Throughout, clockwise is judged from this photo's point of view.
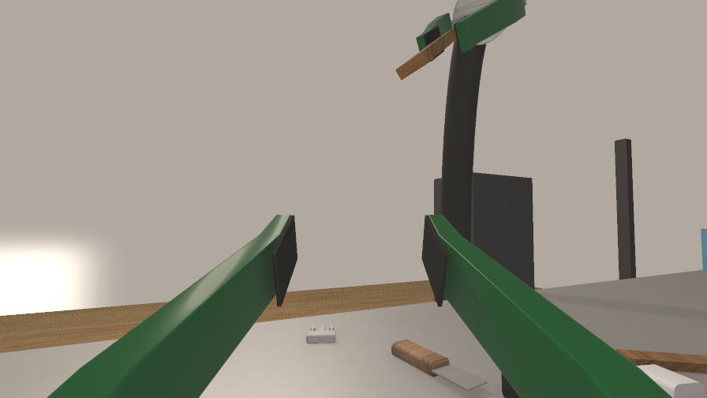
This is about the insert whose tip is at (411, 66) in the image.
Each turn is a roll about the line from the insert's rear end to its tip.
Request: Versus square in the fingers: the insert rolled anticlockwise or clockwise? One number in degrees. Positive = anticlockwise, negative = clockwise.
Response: 14.9

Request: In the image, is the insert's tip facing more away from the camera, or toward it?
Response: toward
